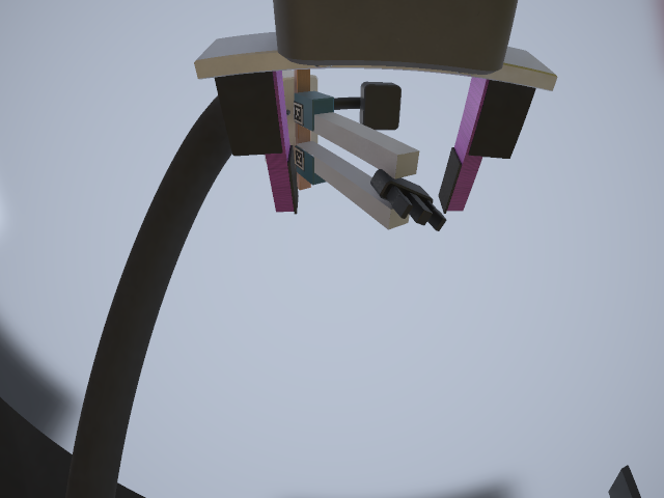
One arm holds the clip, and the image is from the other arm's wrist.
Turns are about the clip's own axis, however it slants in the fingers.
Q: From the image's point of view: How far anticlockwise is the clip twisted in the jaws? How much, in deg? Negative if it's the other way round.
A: -25

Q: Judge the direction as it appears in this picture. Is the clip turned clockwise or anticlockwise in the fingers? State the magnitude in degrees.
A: clockwise, 25 deg

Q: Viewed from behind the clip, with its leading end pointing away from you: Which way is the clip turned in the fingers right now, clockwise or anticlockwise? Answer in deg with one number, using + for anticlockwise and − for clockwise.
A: +25
